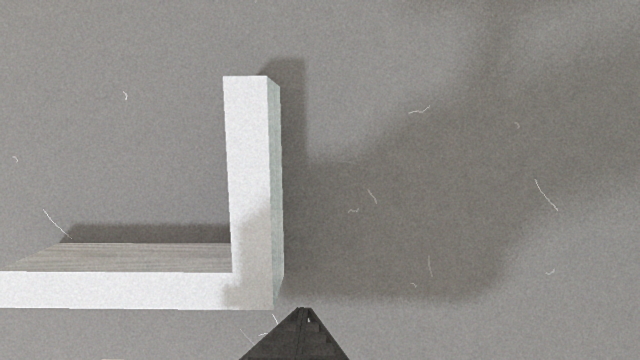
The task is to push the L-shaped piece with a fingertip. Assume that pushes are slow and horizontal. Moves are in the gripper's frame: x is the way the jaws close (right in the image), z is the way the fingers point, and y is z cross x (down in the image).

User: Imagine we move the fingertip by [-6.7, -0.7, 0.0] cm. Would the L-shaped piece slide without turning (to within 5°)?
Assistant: Yes.

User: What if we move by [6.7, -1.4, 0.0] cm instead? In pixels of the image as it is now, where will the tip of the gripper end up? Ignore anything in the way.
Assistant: [456, 284]
